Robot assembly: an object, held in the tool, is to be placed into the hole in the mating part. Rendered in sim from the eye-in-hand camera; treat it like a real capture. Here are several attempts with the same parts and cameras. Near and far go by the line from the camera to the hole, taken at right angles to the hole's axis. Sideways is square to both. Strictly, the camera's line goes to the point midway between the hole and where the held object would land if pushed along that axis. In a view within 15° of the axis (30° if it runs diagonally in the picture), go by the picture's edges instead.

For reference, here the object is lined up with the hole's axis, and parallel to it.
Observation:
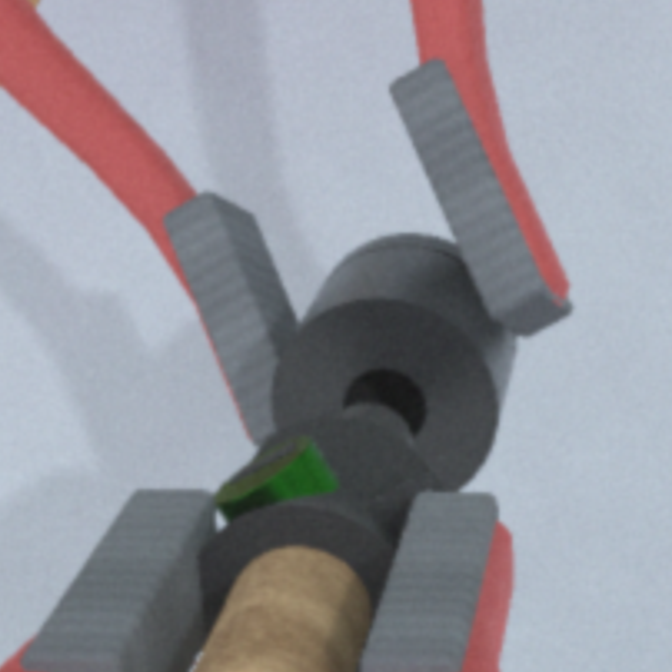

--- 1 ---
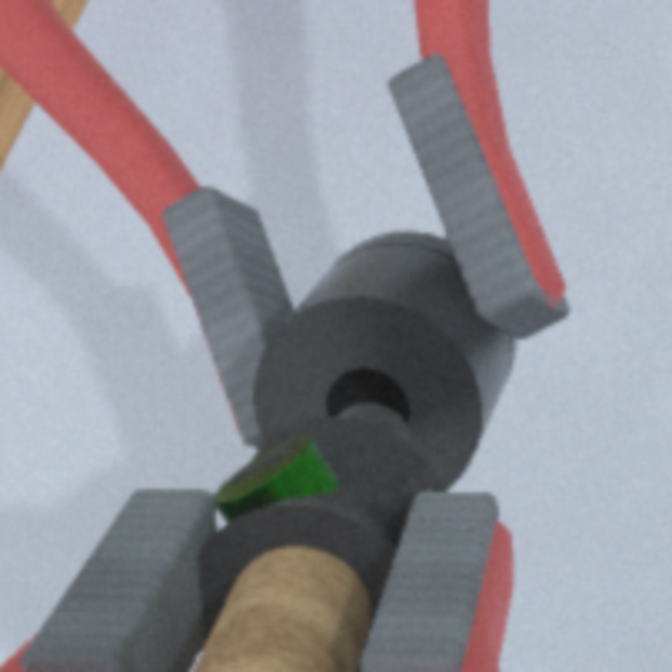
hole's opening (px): x=367, y=408
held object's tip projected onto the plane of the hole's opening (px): x=384, y=419
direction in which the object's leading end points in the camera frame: [0.00, -0.42, 0.91]
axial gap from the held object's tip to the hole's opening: 5.7 mm

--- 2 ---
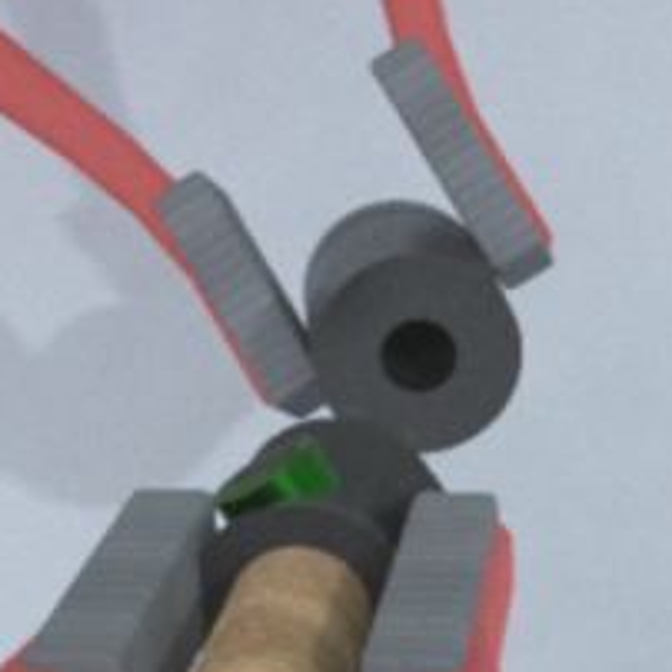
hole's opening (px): x=418, y=356
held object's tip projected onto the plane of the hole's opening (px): x=353, y=357
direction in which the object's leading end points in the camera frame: [0.00, -0.42, 0.91]
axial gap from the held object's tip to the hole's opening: 24.5 mm
